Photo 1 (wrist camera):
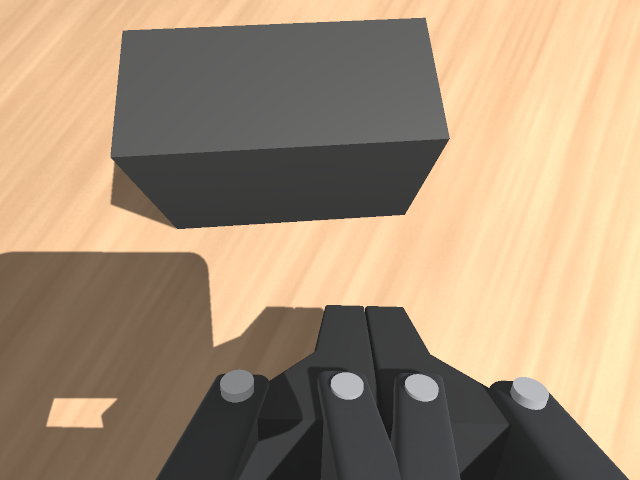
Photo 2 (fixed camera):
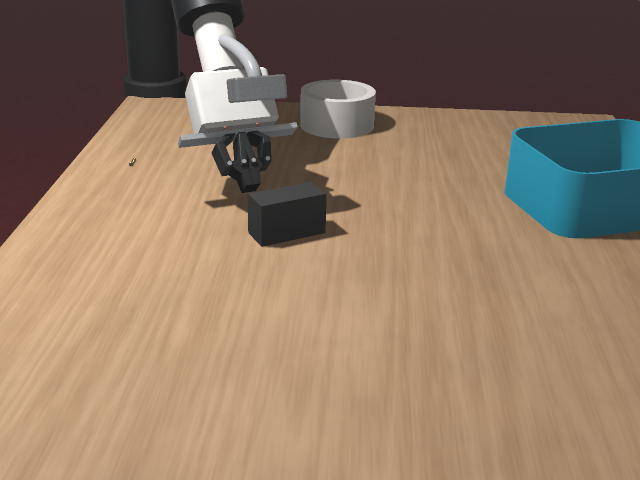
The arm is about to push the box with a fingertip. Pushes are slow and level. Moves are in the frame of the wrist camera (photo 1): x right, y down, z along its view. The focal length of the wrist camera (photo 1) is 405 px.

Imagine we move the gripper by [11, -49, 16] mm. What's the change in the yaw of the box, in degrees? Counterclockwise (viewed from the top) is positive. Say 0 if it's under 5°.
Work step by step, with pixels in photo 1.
The push goes from [360, 353] to [397, 135].
In photo 1, it goes mostly up.
The center of mass is at [285, 137]. Projected to the push's height, it's at [283, 121].
The push's line passes right of the center of mass.
Pushing up, right of the center of mass, turns it counterclockwise.
Answer: 26
